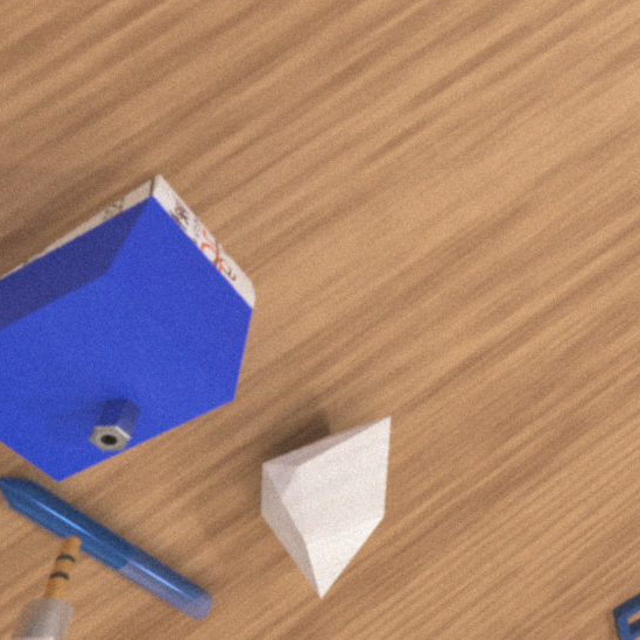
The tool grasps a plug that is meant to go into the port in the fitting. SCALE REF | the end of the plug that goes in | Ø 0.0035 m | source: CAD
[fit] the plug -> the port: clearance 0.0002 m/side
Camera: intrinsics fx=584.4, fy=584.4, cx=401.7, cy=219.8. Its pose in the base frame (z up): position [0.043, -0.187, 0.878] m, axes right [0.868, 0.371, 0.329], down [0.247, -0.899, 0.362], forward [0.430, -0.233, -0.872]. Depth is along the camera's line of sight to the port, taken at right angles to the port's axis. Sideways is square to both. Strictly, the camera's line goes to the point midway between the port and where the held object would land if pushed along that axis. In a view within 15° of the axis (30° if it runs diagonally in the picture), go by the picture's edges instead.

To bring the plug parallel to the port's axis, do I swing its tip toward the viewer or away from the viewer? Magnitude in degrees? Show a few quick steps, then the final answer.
If it were straight, the plug would be seen about 60° from end-on
It's seen about 58° from end-on
Its tail end leans 60 - 58 = 2° toward the viewer, so its tip points away from the viewer
Answer: toward, 2 degrees
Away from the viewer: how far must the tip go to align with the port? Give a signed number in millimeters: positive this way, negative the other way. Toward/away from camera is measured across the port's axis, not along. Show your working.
Tip at [72, 539], port at [108, 439]
Gap along the axis ≈ 24.5 mm
Pushed straight in, it lands at [112, 441]
Its miss has a component of 0.8 px away from the viewer
Scale that way ≈ 2.79 px/mm
Offset = 0.8 / 2.79 = 0.3 mm
Answer: -0.3
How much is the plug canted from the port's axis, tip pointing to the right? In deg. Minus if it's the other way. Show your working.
Tip at [72, 539]
10 mm back along its center line: [55, 589]
If it were straight, that would be at [52, 589]
The difference has a component of 2.8 px to the right
At about 5.56 px/mm, that's 2.8 / 5.56 = 0.5 mm
Its tail end leans asin(0.5 / 10) = 3° that way, so its tip points to the left
Answer: -3
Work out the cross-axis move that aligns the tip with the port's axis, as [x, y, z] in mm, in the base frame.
[-0.9, 0.3, -0.1]
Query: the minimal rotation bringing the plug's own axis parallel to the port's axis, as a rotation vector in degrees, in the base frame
[2, -3, 0]
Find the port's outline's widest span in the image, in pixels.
17 px
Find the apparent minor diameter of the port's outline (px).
11 px
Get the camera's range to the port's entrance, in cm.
16.8 cm
